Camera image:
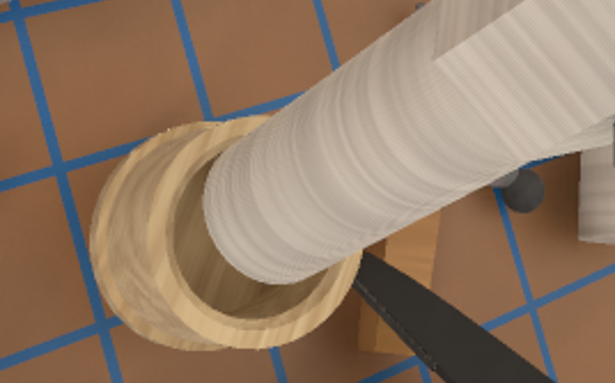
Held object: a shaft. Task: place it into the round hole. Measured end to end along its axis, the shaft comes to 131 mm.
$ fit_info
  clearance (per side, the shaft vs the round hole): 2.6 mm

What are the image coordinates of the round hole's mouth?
(261, 229)

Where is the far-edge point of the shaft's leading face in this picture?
(338, 205)

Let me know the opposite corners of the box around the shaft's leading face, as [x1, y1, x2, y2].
[204, 136, 339, 284]

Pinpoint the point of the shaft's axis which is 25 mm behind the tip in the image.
(340, 167)

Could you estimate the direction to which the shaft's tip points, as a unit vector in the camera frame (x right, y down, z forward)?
[-0.61, 0.44, 0.66]

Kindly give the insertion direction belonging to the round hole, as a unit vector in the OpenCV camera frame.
[-0.53, 0.21, 0.82]

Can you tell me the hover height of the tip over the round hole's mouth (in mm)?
8.3

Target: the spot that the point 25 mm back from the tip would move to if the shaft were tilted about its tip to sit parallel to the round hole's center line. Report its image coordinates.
(326, 202)

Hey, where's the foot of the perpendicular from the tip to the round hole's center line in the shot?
(277, 228)

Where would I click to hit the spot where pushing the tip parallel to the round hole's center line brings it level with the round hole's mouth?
(258, 210)

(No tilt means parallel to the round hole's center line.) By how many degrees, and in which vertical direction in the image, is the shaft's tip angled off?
14° down

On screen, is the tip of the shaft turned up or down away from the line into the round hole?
down

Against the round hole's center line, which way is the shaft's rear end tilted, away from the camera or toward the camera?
Away
